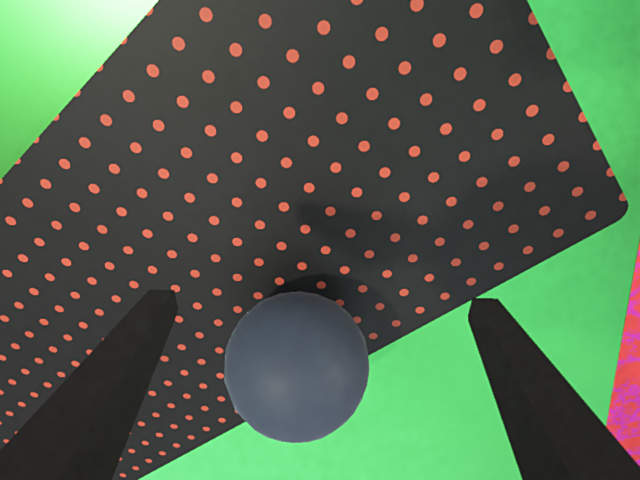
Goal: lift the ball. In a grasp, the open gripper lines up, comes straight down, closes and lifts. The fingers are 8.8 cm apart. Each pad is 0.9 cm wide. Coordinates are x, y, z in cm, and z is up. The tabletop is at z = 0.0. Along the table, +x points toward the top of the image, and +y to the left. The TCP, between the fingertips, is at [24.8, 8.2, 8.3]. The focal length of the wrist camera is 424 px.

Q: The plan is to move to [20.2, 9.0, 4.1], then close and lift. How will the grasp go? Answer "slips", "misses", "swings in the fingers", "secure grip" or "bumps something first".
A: slips

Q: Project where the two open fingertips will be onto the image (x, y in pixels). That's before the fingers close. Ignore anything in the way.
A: [204, 318] and [403, 324]

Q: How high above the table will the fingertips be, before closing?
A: 4.1 cm

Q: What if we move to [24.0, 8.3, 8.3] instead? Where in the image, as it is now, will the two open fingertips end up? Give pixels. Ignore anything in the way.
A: [176, 318] and [461, 326]

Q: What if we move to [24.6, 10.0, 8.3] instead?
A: [118, 303] and [408, 311]
